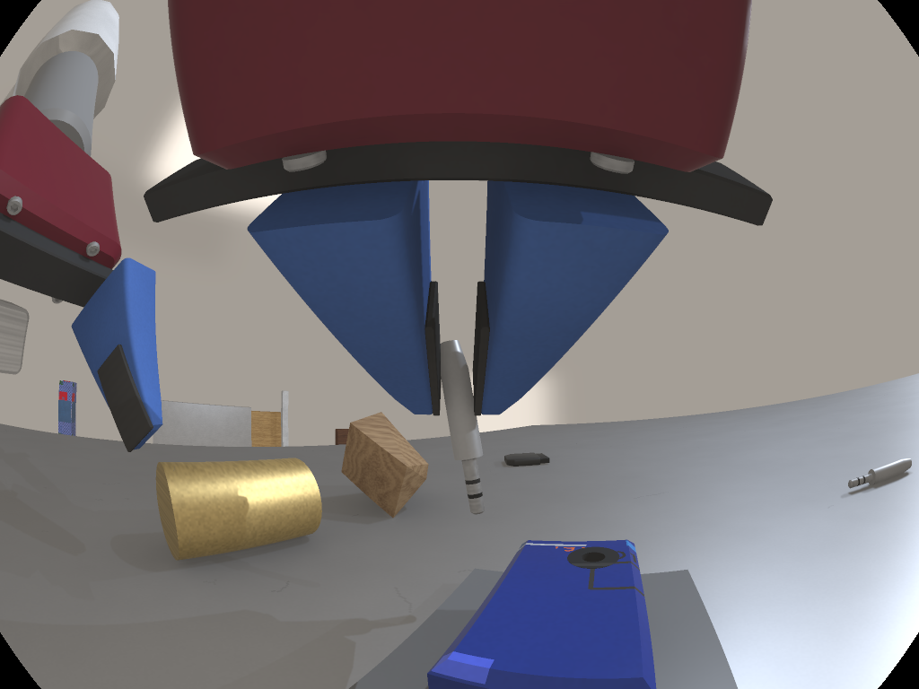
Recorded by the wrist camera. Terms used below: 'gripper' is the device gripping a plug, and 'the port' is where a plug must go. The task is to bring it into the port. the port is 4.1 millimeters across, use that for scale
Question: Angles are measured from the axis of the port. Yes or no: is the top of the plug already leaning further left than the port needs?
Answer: yes

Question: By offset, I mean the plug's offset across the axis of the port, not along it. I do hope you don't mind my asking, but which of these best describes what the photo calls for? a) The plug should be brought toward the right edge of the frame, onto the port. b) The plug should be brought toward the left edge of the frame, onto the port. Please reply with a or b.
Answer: a

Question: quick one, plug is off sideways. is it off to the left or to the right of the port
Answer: to the left

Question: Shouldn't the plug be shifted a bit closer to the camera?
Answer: Yes

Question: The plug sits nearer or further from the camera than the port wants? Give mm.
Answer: Further, 23 mm.

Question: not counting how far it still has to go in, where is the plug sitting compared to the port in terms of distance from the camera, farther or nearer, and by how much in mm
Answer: farther, 23 mm
